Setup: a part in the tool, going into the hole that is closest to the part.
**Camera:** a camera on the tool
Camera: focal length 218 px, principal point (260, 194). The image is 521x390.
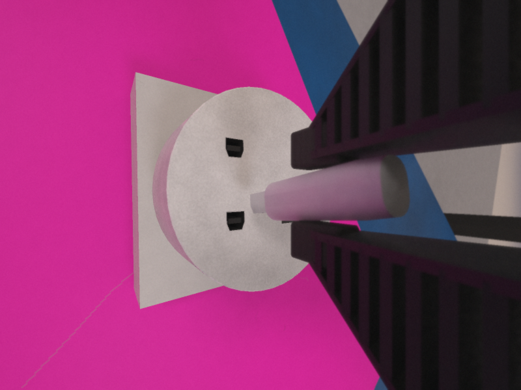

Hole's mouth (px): (235, 220)
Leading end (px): (259, 203)
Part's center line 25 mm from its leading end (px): (302, 198)
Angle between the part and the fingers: 7°
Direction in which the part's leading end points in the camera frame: [-0.51, 0.10, 0.86]
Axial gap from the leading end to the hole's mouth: 12.3 mm

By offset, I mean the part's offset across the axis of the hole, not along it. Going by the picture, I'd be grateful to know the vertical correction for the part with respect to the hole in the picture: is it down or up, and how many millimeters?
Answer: Down, 8.1 mm

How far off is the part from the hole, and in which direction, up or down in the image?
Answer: 8.1 mm up

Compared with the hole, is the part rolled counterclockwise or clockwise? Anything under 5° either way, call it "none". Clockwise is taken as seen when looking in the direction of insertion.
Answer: none

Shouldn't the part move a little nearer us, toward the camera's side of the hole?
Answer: Yes

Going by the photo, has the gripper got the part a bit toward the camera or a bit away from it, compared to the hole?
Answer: A bit away from the camera, 2.3 mm.

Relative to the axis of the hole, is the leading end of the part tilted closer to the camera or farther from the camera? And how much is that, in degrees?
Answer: 5° farther

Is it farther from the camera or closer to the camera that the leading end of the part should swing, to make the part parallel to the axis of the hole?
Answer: Closer

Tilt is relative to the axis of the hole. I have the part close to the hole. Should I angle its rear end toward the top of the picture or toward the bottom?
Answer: Bottom

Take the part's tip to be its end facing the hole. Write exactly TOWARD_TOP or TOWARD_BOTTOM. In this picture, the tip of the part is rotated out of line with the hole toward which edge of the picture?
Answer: TOWARD_BOTTOM
